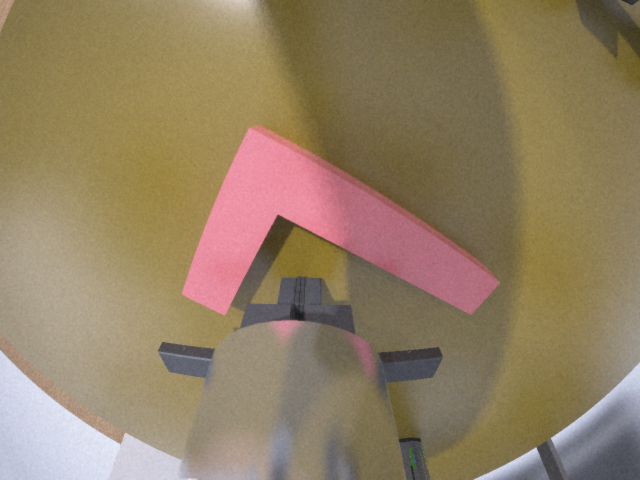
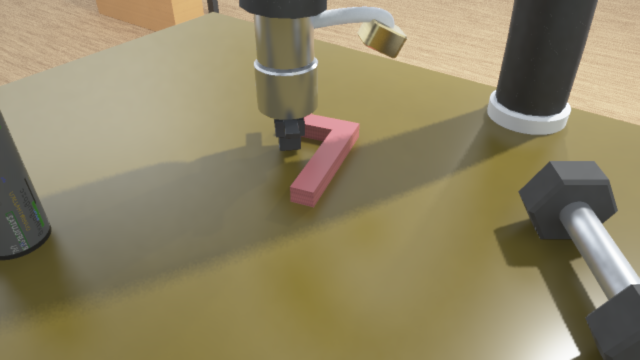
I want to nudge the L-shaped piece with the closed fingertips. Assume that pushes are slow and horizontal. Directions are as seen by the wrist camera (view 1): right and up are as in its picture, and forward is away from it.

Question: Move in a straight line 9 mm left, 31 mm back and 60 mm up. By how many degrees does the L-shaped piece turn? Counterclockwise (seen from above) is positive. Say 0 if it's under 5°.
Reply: -25
